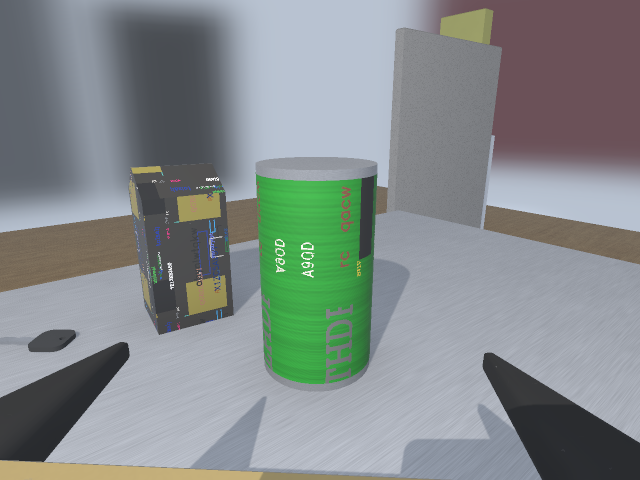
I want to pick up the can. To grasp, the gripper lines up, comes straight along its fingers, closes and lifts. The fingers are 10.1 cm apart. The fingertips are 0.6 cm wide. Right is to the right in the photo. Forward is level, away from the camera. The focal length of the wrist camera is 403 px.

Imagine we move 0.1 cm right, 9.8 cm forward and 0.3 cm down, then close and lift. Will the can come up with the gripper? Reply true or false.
false

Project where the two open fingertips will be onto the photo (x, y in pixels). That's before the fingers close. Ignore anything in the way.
(215, 251) and (409, 254)

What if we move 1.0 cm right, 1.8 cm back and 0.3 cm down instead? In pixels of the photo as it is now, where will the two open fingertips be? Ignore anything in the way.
(140, 398) and (553, 412)

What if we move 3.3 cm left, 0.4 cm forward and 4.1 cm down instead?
(50, 453) and (358, 466)

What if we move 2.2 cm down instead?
(138, 412) and (474, 425)

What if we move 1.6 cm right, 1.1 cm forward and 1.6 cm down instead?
(200, 375) and (515, 385)

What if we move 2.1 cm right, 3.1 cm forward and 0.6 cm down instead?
(227, 317) and (507, 324)

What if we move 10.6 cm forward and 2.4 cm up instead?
(214, 197) and (408, 199)
